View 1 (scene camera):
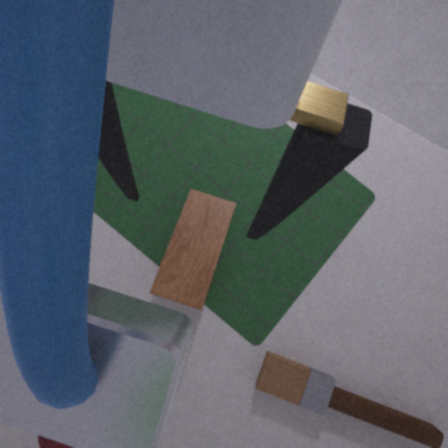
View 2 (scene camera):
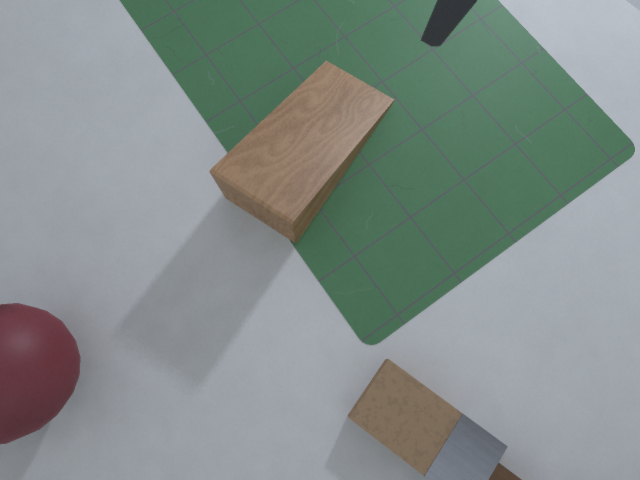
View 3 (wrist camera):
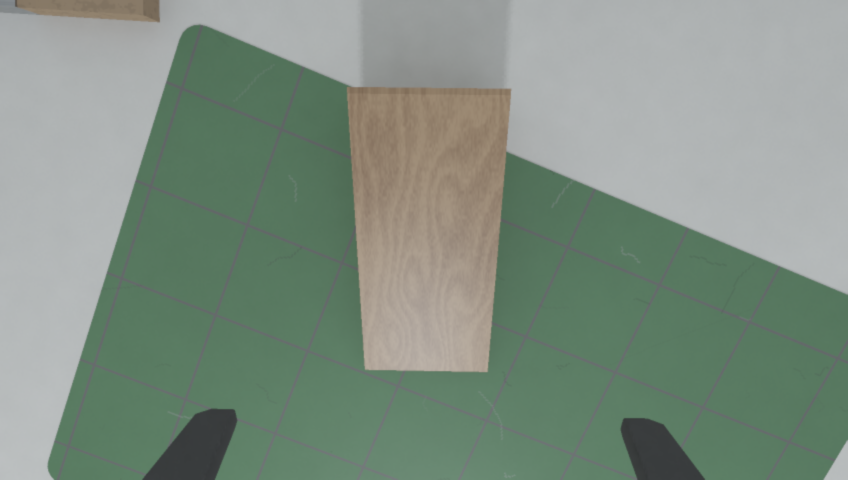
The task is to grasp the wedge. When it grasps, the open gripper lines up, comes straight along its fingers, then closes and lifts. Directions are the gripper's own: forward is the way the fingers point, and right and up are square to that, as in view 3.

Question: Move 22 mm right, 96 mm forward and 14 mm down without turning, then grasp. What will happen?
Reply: A finger hits the wedge on the way in.

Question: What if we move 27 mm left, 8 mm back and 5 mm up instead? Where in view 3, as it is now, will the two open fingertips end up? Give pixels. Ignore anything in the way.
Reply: [82, 427] and [499, 436]
